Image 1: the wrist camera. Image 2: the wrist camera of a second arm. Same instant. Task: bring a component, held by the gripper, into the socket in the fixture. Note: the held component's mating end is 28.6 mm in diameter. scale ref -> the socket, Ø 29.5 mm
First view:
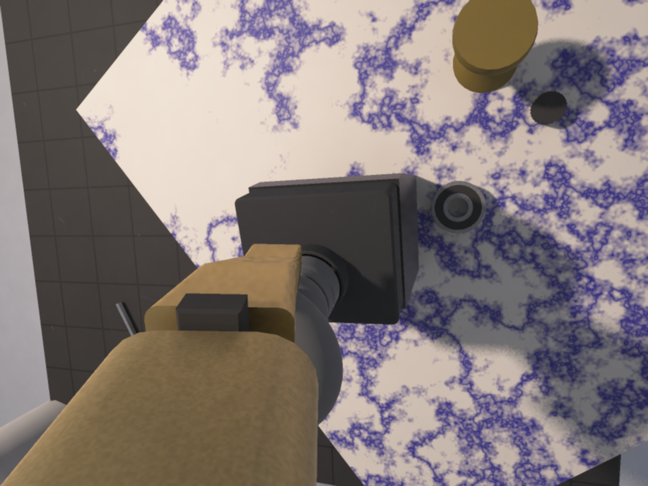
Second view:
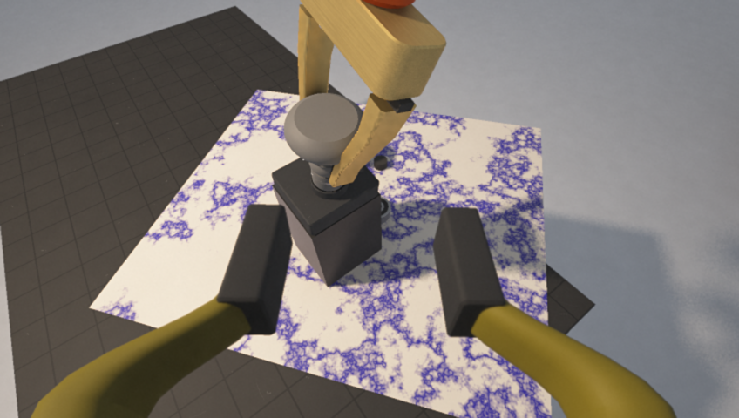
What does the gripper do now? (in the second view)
It's lined up and straight, so push it straight in.
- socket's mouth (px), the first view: [309, 284]
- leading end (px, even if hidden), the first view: [309, 284]
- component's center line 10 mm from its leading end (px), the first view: [302, 294]
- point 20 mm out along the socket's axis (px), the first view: [295, 304]
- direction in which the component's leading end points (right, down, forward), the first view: [0.26, -0.31, 0.91]
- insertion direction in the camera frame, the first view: [0.26, -0.31, 0.91]
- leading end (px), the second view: [329, 177]
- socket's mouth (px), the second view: [329, 177]
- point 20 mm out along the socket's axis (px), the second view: [328, 163]
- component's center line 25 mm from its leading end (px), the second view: [328, 159]
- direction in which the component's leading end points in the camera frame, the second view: [-0.07, 0.48, 0.88]
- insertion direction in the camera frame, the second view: [-0.07, 0.48, 0.88]
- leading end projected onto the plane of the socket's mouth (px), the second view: [329, 177]
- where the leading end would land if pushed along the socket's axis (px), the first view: [309, 284]
